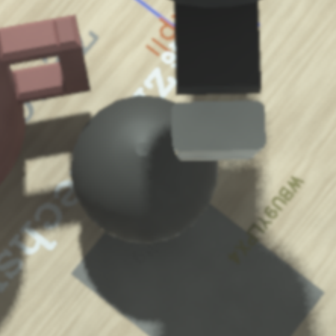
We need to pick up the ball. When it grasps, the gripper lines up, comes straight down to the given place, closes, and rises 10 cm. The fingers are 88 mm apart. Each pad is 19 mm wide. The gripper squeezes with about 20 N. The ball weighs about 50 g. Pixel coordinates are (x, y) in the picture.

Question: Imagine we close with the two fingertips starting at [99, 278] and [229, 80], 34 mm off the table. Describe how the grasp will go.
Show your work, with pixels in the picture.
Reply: Way in: clear.
The fingers overlap it by 21 mm from their tips.
Width at the pads: 52 mm
Once gripped, the pads press on it about 10° from head-on.
Weight: about 50 g
Center of mass: [144, 169], 9 mm horizontally from the middle of where it's gripped
The pads can hold that.
Answer: It's held firmly, and lifts cleanly.
